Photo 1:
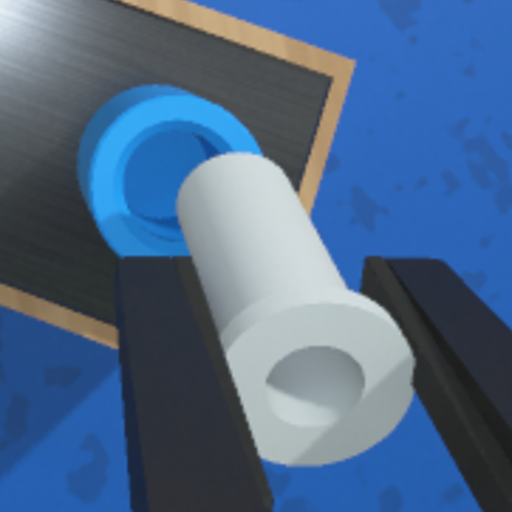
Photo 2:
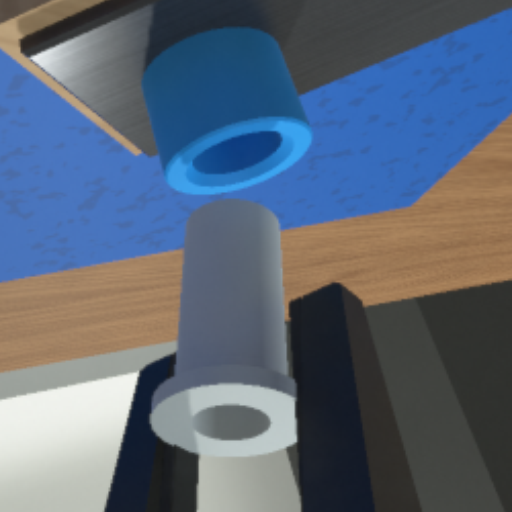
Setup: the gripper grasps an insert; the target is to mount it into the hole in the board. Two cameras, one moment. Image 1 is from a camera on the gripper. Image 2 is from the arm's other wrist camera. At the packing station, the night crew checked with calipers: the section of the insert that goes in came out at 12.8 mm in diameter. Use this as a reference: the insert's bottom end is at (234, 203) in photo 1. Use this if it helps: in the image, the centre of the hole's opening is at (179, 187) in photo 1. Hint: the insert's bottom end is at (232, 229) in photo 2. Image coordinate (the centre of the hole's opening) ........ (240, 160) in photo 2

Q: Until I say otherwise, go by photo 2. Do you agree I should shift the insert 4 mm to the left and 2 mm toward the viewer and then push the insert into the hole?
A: No. That move goes the wrong way. Swing the insert's rear end 13.4 deg to the right and 20.6 deg away from the viewer, pivoting on its leading end. Shift the insert 4 mm to the right and 2 mm toward the viewer. Then guide it straight in.
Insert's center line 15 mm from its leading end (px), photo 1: (276, 299)
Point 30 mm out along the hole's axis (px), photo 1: (246, 251)
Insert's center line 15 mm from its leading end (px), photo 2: (231, 332)
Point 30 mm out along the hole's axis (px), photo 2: (313, 386)
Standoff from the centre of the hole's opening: 8 mm
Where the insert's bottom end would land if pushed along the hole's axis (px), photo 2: (216, 174)
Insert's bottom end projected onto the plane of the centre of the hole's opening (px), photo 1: (216, 188)

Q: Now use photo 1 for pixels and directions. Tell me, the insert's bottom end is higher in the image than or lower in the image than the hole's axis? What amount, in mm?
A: 0 mm

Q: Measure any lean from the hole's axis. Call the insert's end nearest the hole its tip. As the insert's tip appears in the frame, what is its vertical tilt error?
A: Tip tilted up

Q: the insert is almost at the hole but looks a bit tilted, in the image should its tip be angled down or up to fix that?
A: its tip should be angled down.

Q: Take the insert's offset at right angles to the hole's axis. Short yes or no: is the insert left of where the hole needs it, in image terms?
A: No

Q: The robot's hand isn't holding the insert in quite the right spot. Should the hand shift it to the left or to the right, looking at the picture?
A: It should shift it to the left.
